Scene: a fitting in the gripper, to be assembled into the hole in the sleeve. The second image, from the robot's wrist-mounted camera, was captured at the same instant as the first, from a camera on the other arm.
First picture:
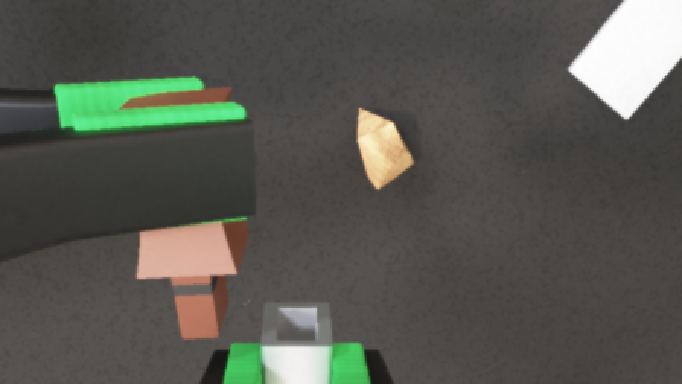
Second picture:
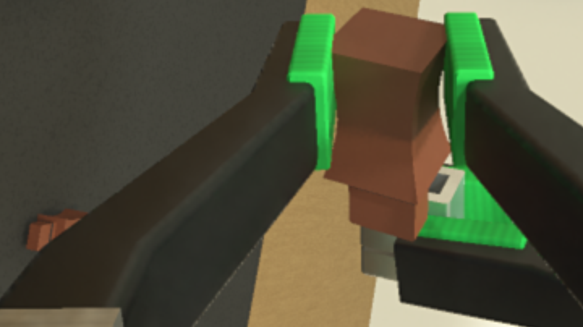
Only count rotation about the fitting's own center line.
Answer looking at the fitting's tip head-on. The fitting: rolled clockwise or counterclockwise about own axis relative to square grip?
Counterclockwise
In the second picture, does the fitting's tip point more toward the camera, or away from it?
Away
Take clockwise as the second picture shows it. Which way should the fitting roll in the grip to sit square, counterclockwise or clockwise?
Counterclockwise
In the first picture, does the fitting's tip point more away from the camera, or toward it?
Away
